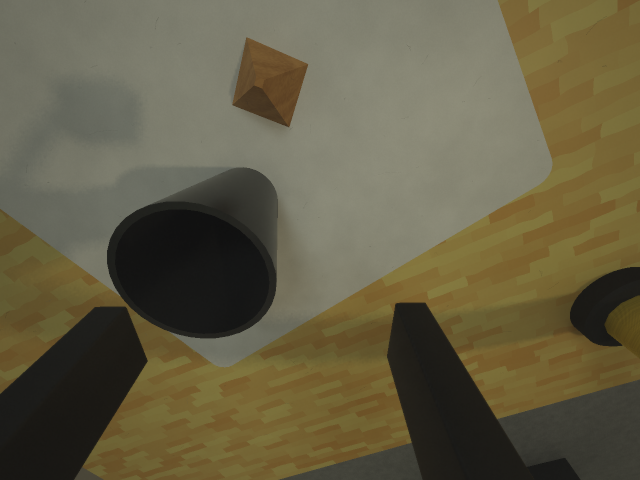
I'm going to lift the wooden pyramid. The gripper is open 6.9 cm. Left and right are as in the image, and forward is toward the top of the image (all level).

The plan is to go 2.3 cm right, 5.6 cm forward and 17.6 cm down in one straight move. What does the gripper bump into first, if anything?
The cup
